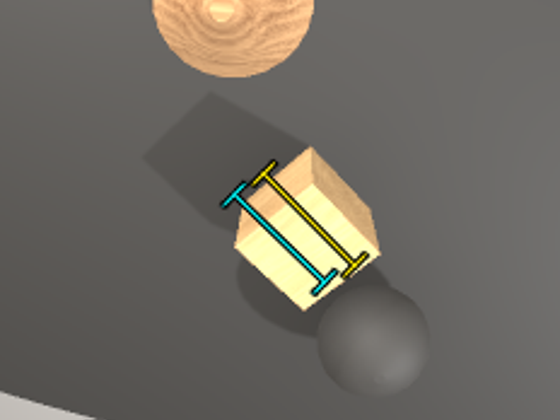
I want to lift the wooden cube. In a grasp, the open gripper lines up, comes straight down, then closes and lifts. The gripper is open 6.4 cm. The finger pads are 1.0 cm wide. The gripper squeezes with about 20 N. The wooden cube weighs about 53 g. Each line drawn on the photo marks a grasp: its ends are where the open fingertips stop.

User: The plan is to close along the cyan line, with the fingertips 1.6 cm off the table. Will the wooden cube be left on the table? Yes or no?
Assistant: No
